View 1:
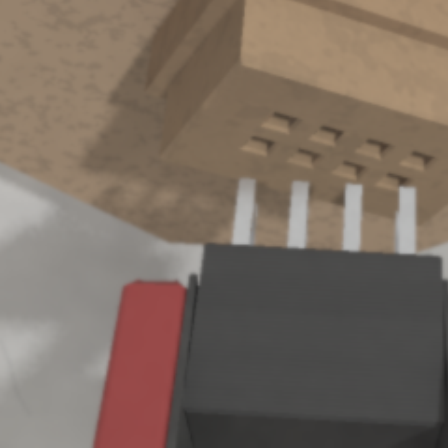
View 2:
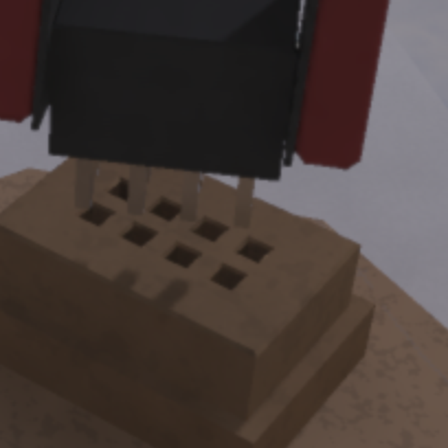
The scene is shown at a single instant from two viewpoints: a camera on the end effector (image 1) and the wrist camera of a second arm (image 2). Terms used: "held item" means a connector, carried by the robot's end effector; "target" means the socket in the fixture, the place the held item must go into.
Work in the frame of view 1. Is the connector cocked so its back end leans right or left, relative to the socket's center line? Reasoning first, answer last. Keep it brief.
Leading end at [326, 198]
20 mm back along its center line: [314, 415]
If it were straight, that would be at [320, 414]
The difference has a component of 6.3 px left
At about 11.65 px/mm, that's 6.3 / 11.65 = 0.5 mm
Its back end leans asin(0.5 / 20) = 1° that way, so its leading end points right
So: Left
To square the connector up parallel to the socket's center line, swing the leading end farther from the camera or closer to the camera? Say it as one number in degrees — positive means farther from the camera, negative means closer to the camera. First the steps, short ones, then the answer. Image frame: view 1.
If it were straight, the connector would be seen about 63° from end-on
It's seen about 64° from end-on
Its back end leans 64 - 63 = 1° farther from the camera, so its leading end points closer to the camera
So: 1
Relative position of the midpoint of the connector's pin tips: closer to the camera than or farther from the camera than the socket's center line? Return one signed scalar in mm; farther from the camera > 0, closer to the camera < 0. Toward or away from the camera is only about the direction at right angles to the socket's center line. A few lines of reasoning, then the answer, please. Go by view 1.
View 1: leading end at [326, 198], socket at [340, 153]
View 2: leading end at [165, 196], socket at [173, 231]
Let g be the gap along the axis, d the offset away from view 1's camera, and s the offset to the right in view 1
s ≈ -1.2 mm
In view 1 it looks 4.3 mm out along the axis: 0.88 g + 0.48 d = 4.3
In view 2 it looks 3.2 mm out along the axis: 0.78 g - 0.63 d - 0.02 s = 3.2
Solving: g = 4.6 mm, d = 0.6 mm
So: 0.6
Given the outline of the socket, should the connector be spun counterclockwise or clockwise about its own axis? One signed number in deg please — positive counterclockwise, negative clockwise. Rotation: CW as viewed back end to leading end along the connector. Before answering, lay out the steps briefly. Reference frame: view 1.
Across its leading end, its midline runs from [241, 194] to [412, 203]
Matched to the socket, that would run from [248, 176] to [401, 219]
So it's rolled about 26° counterclockwise
So: -26
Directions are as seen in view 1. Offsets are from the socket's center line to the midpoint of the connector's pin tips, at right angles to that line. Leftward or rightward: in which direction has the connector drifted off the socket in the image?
Leftward
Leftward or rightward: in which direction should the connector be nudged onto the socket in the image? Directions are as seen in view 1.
Rightward
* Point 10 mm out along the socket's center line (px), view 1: [338, 249]
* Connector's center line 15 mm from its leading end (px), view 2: [174, 68]
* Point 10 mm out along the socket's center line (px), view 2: [183, 150]
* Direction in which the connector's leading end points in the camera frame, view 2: [-0.01, 0.79, 0.61]
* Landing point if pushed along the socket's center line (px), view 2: [161, 233]
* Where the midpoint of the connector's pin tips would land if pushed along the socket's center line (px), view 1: [328, 156]
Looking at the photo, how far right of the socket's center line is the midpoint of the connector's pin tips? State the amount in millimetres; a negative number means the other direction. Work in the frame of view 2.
-1.2
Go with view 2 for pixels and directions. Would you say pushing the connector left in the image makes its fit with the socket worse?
Yes
